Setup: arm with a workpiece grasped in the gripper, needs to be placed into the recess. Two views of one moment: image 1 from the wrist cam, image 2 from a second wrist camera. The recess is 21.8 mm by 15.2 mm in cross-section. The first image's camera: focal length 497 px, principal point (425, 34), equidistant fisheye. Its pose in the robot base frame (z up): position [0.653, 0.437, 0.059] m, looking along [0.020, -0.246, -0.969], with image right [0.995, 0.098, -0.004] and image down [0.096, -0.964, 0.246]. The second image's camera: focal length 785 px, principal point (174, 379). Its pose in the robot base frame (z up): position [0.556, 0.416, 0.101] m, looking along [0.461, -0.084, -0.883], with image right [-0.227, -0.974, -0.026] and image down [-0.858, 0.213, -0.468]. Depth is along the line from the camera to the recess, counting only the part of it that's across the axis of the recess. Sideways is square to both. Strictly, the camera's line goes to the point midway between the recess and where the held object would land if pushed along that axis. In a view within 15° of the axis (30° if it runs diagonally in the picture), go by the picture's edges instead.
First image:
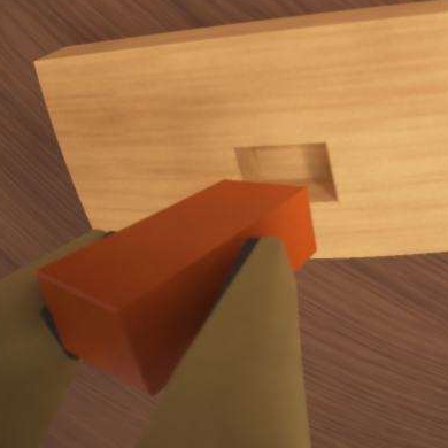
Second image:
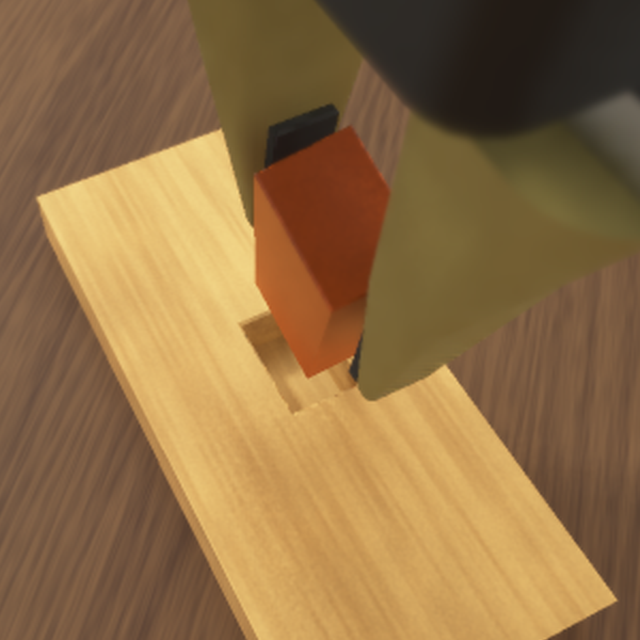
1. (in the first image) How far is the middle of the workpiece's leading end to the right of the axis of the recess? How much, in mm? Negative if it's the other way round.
1

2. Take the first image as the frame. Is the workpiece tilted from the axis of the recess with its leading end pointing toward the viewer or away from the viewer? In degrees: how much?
Away, 1 degree

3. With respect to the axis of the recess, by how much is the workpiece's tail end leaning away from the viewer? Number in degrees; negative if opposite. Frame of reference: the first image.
-1

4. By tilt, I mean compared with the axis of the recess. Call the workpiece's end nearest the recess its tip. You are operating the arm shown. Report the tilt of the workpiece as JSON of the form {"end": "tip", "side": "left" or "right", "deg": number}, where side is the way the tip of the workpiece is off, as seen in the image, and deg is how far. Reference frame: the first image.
{"end": "tip", "side": "right", "deg": 19}

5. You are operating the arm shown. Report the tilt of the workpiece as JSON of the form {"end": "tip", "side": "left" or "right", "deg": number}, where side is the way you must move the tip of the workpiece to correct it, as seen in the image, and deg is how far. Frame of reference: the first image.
{"end": "tip", "side": "left", "deg": 19}

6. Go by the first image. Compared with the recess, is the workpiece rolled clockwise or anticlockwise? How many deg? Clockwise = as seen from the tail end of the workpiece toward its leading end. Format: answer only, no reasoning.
0 degrees

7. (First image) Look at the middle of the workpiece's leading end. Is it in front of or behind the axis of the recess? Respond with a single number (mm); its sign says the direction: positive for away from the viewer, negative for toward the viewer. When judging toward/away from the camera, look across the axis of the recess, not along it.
1

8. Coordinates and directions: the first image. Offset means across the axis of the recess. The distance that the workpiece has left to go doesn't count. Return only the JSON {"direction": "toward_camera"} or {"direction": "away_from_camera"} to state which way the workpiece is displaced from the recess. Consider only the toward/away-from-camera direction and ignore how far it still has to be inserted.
{"direction": "away_from_camera"}
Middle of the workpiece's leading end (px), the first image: (269, 214)
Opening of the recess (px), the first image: (284, 176)
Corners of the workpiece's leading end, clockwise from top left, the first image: (225, 178), (308, 186), (318, 250), (236, 238)
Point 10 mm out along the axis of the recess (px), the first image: (272, 200)
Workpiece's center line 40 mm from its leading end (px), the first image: (127, 307)
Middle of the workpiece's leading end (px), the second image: (314, 313)
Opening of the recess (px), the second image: (300, 352)
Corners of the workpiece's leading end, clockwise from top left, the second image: (255, 283), (321, 249), (375, 344), (307, 379)
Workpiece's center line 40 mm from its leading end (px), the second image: (335, 238)
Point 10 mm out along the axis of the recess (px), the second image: (306, 325)
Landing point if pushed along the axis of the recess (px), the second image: (305, 350)
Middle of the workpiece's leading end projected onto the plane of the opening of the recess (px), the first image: (285, 181)
